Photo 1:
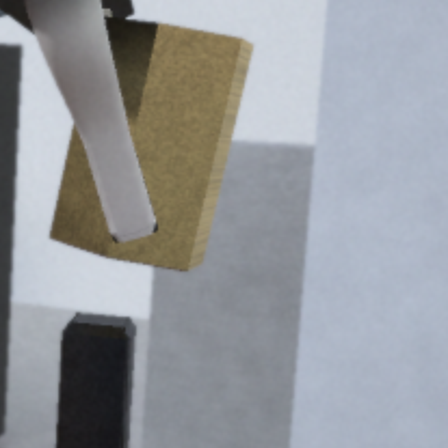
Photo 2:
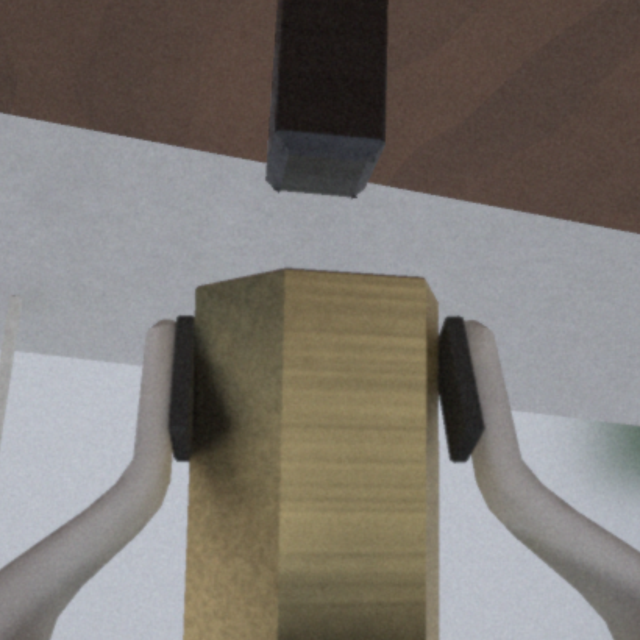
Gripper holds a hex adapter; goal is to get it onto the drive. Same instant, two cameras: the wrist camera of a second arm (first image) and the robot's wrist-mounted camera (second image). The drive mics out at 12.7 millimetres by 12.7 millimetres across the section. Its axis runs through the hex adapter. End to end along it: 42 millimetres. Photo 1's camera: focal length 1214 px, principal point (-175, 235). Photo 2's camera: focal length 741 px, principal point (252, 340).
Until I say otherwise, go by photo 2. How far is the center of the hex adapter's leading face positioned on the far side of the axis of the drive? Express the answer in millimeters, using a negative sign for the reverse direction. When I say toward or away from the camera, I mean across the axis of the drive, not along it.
4
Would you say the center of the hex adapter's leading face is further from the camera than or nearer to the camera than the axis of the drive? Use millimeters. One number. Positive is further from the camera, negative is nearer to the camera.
4
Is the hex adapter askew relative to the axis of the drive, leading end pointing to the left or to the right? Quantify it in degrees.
left, 1°
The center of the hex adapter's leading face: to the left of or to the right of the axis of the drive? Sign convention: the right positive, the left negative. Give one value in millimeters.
1
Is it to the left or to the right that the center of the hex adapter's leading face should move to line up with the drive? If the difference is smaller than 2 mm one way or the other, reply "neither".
neither
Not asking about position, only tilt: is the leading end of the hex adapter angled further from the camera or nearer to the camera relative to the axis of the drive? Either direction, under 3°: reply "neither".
nearer
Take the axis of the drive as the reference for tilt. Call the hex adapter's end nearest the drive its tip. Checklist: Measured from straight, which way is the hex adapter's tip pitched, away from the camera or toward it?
The tip is pitched 9° toward the camera.
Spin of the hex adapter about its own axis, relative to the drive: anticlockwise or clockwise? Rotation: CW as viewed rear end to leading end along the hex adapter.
clockwise
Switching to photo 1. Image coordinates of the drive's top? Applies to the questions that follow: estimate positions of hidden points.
(100, 319)
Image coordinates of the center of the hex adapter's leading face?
(125, 252)
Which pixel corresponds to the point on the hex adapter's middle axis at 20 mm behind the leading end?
(149, 148)
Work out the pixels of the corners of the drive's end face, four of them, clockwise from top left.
(76, 311), (131, 316), (125, 327), (68, 322)
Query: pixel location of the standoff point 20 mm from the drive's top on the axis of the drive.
(105, 216)
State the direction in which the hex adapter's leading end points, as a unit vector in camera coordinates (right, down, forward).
[-0.18, 0.97, 0.16]
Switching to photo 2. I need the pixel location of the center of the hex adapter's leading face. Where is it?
(321, 293)
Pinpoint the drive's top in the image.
(321, 177)
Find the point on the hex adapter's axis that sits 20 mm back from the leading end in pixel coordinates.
(318, 462)
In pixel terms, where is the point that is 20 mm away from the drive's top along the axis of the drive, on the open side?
(314, 338)
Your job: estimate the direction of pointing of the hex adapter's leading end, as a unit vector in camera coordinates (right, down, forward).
[0.03, -0.99, 0.12]
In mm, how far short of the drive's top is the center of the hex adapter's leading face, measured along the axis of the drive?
13 mm
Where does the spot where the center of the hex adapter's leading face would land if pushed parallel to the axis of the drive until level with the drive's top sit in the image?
(325, 192)
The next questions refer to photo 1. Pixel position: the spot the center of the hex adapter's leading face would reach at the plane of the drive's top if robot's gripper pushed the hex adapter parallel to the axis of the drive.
(121, 320)
